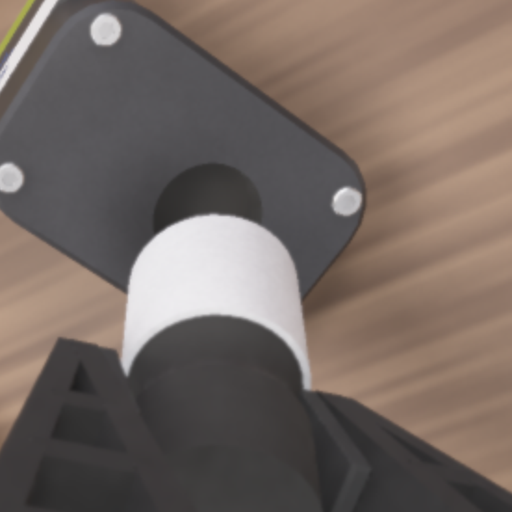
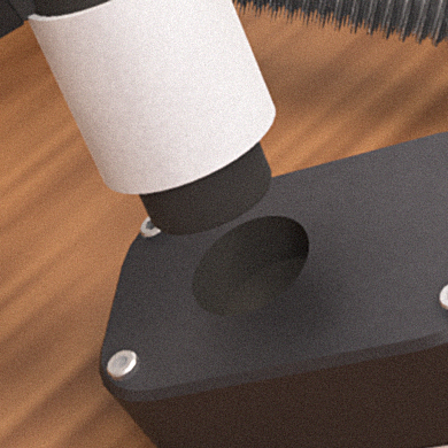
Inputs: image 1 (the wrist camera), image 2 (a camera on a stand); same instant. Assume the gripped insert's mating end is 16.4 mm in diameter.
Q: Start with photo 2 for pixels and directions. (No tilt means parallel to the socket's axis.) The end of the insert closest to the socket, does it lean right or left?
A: It leans left.
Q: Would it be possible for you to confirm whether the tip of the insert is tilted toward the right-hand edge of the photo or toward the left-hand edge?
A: It is tilted toward the left-hand edge.
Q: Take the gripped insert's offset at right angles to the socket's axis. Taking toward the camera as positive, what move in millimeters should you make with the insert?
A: 4 mm
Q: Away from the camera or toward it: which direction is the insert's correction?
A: Toward the camera.
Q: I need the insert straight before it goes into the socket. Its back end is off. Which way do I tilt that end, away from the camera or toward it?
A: Toward the camera.
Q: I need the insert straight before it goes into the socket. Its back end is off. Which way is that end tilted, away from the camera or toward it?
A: Away from the camera.
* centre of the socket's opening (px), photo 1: (207, 218)
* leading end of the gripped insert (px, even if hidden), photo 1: (211, 261)
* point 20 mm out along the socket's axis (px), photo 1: (239, 257)
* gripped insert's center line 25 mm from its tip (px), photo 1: (213, 354)
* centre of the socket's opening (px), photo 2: (249, 264)
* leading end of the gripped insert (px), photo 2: (212, 200)
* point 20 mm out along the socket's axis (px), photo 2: (175, 161)
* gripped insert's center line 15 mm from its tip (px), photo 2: (168, 99)
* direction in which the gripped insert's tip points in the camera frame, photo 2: [0.43, 0.80, 0.43]
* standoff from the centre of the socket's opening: 9 mm
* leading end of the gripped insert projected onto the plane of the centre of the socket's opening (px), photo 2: (244, 245)
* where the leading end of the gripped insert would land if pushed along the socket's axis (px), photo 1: (198, 243)
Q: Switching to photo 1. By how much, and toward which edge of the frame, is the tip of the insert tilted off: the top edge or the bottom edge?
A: 11° toward the top edge
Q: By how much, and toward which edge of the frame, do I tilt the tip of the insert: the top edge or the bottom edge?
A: 11° toward the bottom edge
